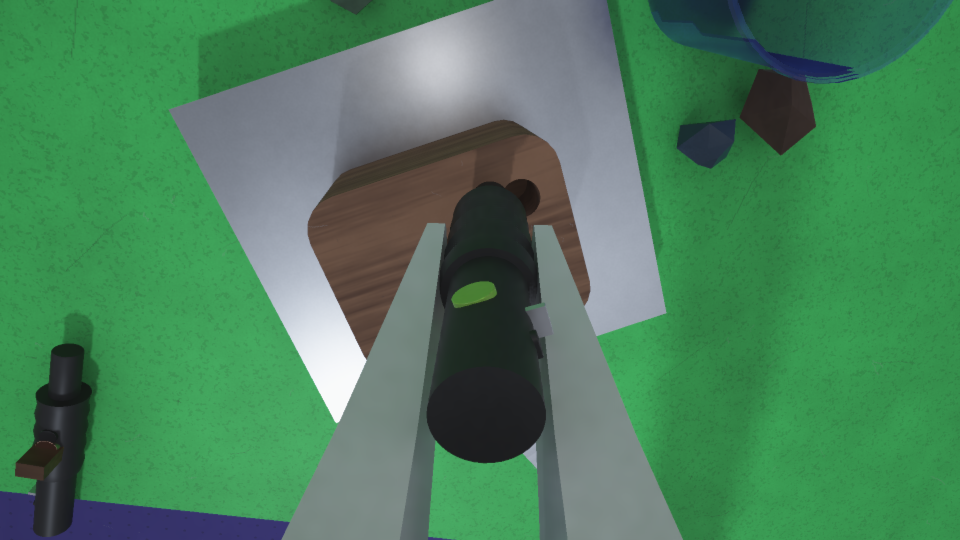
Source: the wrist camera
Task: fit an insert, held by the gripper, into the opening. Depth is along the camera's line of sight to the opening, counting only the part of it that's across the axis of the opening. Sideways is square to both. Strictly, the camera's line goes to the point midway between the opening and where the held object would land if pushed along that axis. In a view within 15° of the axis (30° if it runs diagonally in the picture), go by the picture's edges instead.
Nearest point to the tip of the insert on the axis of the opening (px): (522, 200)

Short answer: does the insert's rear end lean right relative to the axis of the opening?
No

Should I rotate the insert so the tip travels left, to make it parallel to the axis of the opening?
Yes
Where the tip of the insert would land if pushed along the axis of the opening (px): (489, 197)
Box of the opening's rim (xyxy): [501, 178, 540, 217]
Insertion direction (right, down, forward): [-0.12, -0.37, 0.92]
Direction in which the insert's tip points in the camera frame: [0.00, -0.40, 0.92]
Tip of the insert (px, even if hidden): (490, 199)
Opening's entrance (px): (520, 198)

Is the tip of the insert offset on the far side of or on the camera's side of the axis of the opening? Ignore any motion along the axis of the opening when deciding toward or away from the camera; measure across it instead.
Camera's side

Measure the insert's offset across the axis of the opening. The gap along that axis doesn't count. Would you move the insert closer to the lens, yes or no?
No
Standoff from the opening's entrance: 2.4 mm
